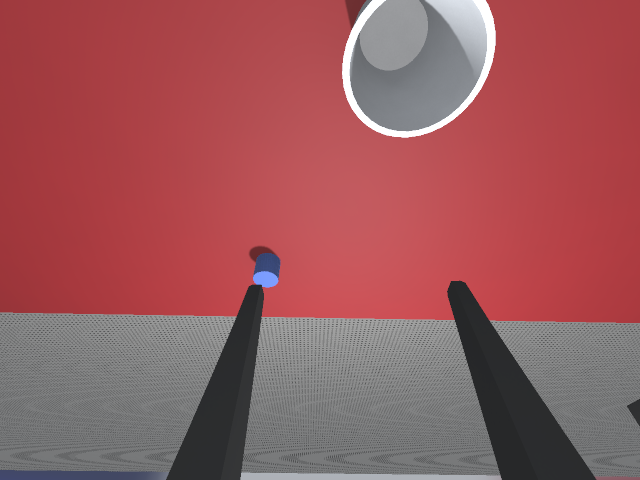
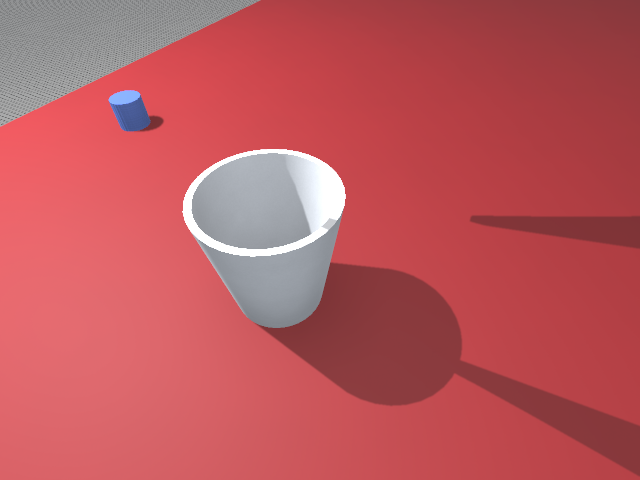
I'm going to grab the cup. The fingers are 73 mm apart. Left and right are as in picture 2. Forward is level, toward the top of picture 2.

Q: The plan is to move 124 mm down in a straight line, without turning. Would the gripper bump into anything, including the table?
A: No.
